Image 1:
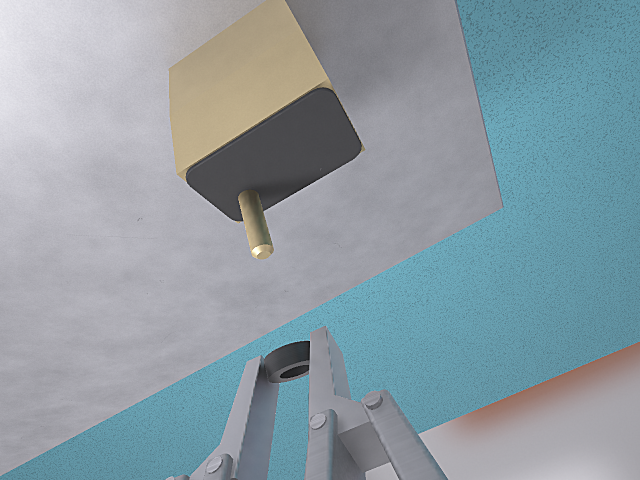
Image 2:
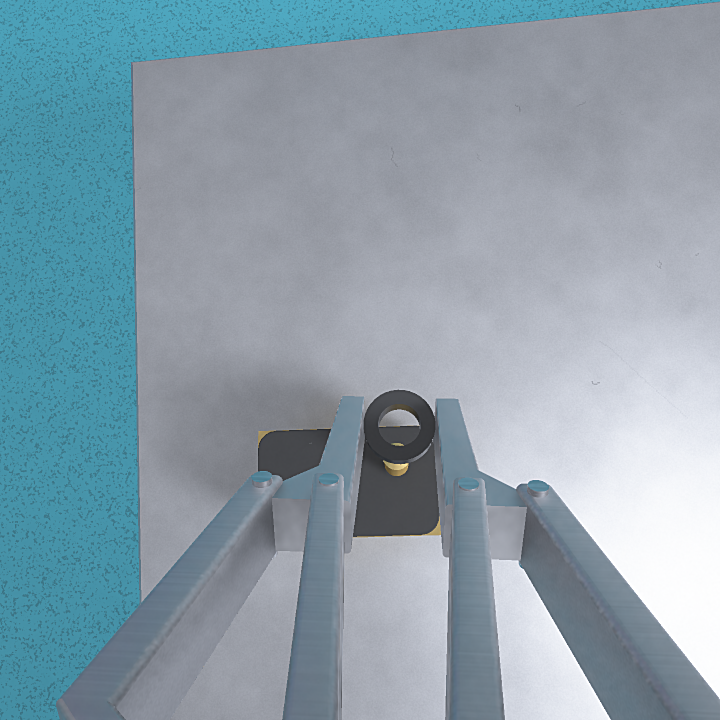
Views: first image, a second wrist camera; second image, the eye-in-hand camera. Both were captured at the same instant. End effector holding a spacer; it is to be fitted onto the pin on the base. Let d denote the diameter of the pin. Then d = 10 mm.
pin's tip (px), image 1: [263, 255]
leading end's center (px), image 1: [290, 352]
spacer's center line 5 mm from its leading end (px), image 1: [294, 365]
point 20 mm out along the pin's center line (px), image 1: [273, 294]
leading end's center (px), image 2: [399, 429]
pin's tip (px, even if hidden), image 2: [396, 455]
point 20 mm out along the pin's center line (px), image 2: [396, 449]
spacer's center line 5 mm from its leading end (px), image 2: [399, 426]
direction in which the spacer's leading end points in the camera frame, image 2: [0.05, 0.30, 0.95]
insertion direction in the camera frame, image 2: [0.05, 0.24, 0.97]
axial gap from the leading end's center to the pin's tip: 44.2 mm
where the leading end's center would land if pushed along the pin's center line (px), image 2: [398, 446]
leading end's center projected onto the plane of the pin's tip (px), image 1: [266, 259]

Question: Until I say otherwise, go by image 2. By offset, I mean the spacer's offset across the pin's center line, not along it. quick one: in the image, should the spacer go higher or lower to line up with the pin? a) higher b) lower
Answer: b

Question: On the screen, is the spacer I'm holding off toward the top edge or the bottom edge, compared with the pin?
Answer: top

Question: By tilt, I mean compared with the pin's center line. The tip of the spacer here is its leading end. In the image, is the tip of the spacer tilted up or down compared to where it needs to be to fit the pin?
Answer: down

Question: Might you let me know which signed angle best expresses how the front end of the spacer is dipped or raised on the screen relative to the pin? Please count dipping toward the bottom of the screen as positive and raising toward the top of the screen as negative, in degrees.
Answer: +3°
